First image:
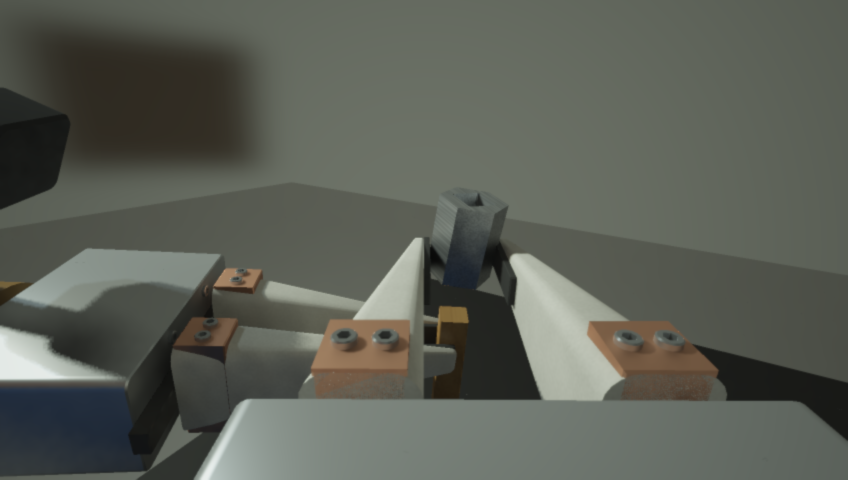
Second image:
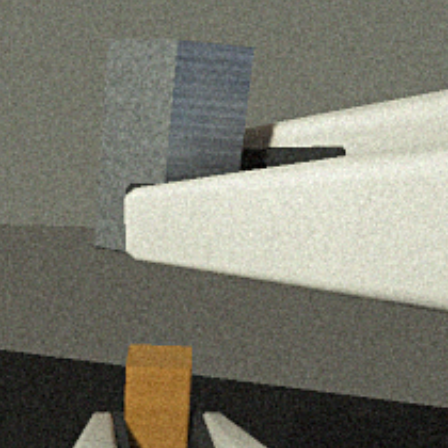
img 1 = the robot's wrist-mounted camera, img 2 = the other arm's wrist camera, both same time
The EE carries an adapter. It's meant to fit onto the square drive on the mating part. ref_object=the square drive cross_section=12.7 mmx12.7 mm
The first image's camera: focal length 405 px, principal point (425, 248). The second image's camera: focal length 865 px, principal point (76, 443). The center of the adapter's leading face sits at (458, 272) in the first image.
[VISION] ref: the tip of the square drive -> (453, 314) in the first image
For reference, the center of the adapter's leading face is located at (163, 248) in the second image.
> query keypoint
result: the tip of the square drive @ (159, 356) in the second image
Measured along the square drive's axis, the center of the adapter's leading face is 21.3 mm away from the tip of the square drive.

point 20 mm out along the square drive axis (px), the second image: (163, 255)
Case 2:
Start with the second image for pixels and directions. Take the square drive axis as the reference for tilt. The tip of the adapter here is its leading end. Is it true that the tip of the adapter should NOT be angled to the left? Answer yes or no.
yes
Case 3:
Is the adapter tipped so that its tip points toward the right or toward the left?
Its tip points toward the left.
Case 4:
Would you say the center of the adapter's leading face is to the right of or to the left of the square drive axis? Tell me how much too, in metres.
0.0001 m left
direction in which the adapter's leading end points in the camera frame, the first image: [-0.15, 0.88, 0.46]
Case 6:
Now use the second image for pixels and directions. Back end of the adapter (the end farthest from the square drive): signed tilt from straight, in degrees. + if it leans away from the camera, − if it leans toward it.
5.2°
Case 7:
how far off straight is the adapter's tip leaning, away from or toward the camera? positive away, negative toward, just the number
-5.2°
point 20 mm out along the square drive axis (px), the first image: (457, 275)
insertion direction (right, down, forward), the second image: [0.01, 0.90, 0.44]
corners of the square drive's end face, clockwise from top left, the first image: (439, 306), (466, 307), (468, 323), (440, 321)
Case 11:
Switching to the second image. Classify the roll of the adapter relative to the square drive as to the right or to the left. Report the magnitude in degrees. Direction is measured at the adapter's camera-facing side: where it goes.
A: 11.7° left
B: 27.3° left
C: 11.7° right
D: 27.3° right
D
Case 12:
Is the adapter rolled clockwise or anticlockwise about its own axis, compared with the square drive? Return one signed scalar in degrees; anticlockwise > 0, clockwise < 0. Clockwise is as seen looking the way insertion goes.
27.3
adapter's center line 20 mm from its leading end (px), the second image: (174, 134)
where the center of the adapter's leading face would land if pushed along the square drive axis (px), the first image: (453, 314)
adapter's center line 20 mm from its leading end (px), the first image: (467, 231)
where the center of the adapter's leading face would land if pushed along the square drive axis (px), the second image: (159, 355)
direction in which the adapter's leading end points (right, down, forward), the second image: [-0.06, 0.93, 0.36]
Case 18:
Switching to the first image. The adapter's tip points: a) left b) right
a
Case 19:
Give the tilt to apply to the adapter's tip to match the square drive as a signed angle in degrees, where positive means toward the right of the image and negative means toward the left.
+5.6°
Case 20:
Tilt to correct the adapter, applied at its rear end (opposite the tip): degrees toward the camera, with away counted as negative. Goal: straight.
-2.6°
